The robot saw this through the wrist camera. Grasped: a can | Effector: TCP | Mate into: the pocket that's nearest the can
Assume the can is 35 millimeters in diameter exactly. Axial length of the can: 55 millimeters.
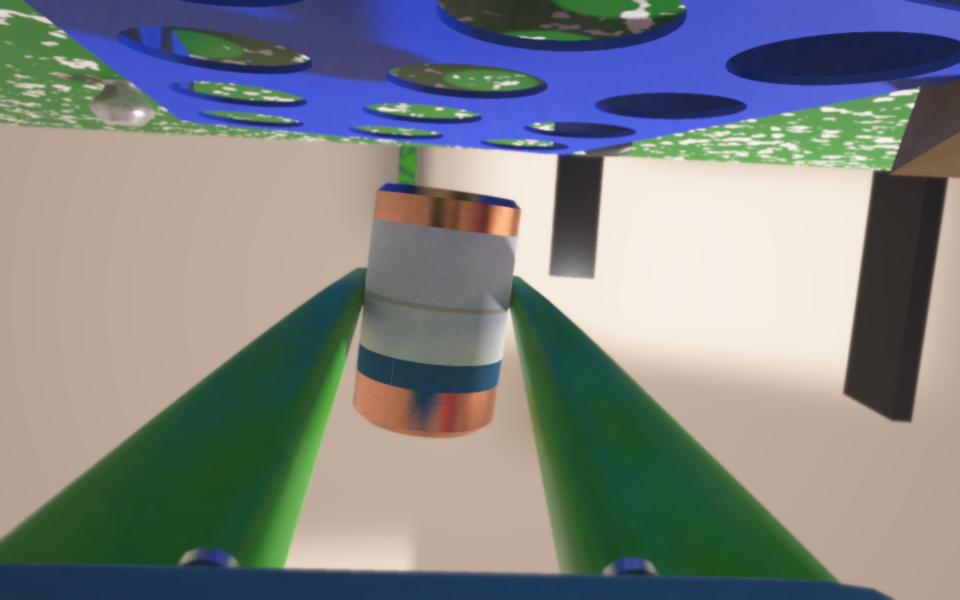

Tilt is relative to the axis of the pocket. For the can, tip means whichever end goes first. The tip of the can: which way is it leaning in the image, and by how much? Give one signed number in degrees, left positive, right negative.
-4°

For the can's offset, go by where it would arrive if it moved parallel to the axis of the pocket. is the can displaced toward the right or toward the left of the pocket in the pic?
toward the left

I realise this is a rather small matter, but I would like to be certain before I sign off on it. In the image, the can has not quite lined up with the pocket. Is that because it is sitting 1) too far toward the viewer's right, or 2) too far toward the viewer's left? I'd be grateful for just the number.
2

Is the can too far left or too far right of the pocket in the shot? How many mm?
Left, 2.6 mm

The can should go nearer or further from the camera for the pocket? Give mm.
Nearer, 1.9 mm.

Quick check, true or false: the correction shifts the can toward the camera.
True
